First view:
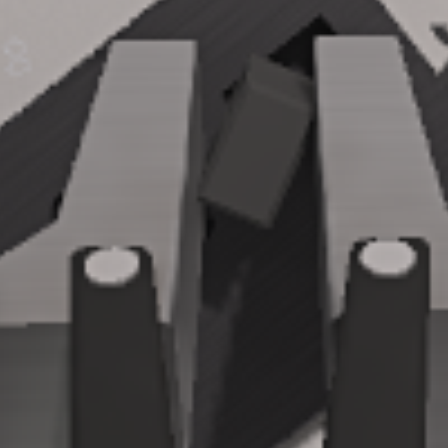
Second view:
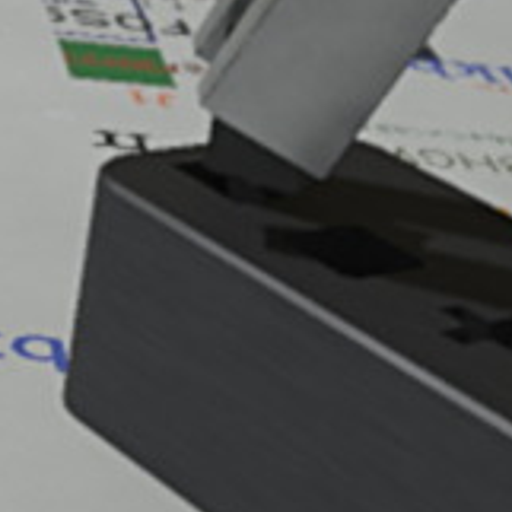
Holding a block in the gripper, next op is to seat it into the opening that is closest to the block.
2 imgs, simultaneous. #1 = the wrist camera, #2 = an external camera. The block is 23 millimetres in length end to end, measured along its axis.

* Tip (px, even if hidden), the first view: (260, 118)
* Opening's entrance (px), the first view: (297, 86)
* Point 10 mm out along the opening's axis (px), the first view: (298, 99)
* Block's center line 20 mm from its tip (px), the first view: (258, 150)
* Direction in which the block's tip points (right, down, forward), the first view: [-0.06, -0.15, 0.99]
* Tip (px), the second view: (258, 176)
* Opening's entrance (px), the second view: (230, 180)
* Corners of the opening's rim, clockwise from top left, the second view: (168, 164), (223, 157), (293, 197), (238, 205)
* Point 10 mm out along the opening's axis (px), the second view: (241, 117)
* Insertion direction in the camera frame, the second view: [-0.14, 0.92, 0.36]
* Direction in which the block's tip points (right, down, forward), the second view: [-0.14, 0.92, 0.36]
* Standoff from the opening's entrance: 3.0 mm
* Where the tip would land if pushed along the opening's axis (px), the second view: (255, 195)
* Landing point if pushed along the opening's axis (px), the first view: (260, 114)
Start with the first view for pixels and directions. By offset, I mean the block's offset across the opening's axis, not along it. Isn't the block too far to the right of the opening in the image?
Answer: No
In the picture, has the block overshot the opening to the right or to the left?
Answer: It has overshot to the left.
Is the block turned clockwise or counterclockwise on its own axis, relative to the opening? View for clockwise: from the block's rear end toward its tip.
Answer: Counterclockwise
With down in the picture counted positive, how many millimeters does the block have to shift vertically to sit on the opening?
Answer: -3.6 mm
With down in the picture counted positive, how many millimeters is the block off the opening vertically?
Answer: 3.6 mm
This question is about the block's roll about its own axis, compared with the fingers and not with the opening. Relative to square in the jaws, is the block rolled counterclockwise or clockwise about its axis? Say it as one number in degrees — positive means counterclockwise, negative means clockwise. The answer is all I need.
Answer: -25.1
